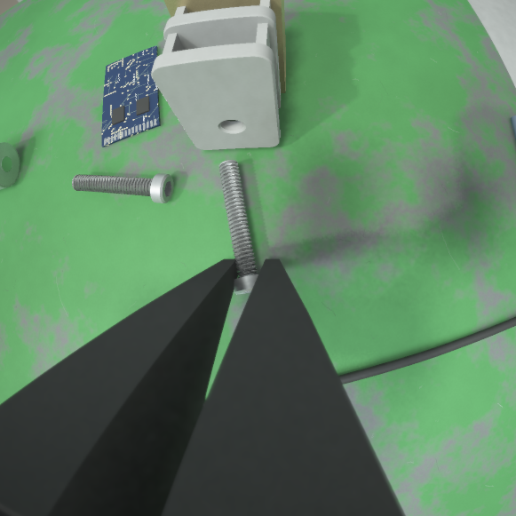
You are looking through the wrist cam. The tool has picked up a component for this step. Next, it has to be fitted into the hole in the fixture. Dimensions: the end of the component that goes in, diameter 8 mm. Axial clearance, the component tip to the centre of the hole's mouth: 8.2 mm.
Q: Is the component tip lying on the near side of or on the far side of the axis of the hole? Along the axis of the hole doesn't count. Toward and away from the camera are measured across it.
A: far side
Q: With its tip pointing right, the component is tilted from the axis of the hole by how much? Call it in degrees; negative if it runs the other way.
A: -11
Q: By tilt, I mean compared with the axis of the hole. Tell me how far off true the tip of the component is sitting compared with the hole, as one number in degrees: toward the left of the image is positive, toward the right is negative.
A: 11°
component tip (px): [228, 164]
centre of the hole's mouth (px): [232, 126]
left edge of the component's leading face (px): [218, 165]
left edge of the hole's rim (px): [220, 126]
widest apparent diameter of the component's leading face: 19 px
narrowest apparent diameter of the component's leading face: 8 px
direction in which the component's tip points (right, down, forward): [-0.20, -0.98, 0.07]
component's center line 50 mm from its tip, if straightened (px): [223, 290]
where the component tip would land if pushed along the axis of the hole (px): [229, 146]
